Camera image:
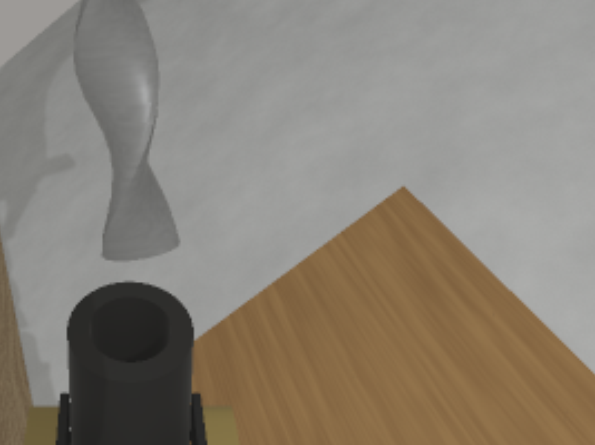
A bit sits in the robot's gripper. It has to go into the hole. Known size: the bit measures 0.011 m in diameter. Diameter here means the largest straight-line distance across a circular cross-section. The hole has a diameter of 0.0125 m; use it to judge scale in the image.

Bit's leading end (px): (141, 249)
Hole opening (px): (130, 327)
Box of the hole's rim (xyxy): [89, 297, 171, 362]
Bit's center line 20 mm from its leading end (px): (122, 113)
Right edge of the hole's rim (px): (171, 328)
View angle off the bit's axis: 59°
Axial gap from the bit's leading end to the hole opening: 18.0 mm
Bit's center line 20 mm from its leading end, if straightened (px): (142, 122)
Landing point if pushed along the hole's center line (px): (140, 348)

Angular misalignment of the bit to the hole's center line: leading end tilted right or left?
Right

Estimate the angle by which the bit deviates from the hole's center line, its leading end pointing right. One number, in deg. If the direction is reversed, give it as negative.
+7

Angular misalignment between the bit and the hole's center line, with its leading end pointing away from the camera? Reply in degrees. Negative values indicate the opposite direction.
-9

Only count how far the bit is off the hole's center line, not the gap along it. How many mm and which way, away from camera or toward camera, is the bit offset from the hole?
3.8 mm toward the camera.

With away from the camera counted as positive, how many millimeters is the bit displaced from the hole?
-3.8 mm
